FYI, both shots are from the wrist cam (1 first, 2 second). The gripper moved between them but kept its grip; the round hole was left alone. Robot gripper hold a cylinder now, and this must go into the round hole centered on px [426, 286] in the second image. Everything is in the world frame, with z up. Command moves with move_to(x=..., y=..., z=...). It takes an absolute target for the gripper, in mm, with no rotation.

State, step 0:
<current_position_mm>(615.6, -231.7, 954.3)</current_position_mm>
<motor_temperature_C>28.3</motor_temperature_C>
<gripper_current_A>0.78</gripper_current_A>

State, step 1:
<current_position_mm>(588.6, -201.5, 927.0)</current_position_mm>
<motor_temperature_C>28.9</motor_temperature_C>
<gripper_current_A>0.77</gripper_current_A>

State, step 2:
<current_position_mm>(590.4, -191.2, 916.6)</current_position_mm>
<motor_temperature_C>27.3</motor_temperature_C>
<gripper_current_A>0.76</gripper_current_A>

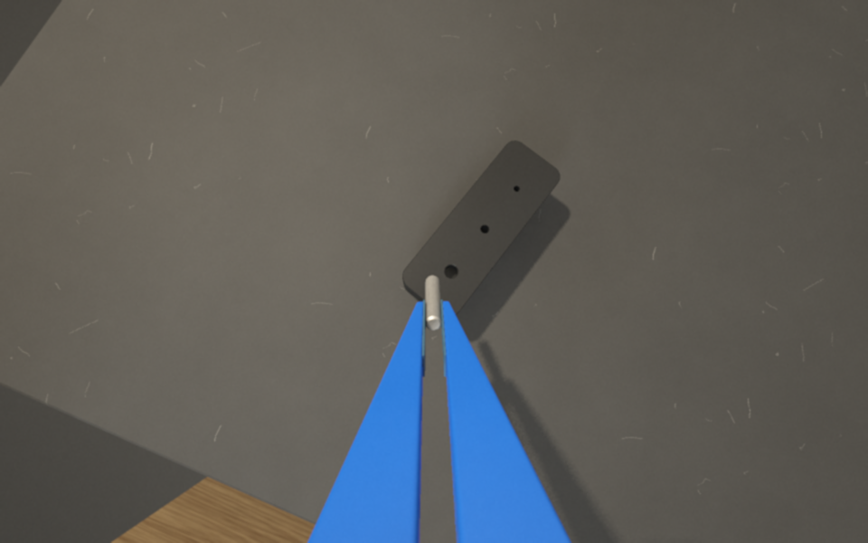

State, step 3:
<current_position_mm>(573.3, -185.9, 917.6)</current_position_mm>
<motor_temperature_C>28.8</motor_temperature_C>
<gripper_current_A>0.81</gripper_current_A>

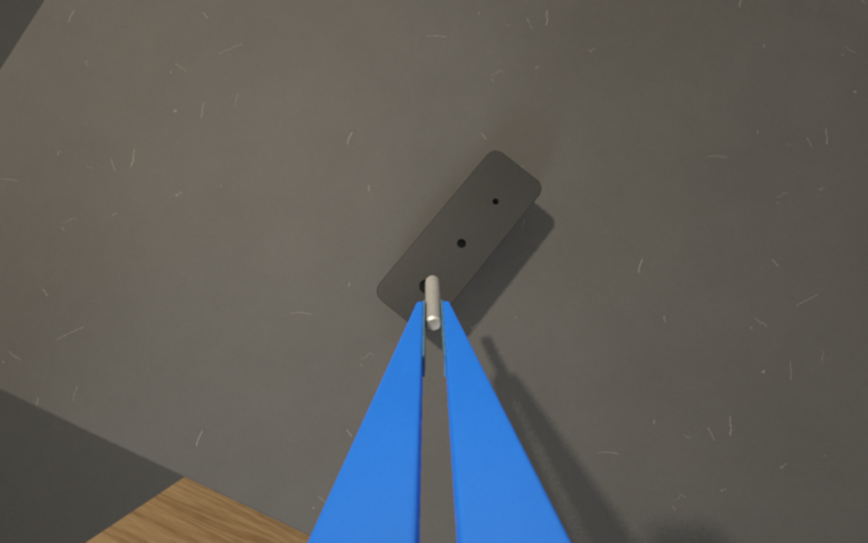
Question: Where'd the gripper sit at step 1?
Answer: (588.6, -201.5, 927.0)
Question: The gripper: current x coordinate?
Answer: 573.3
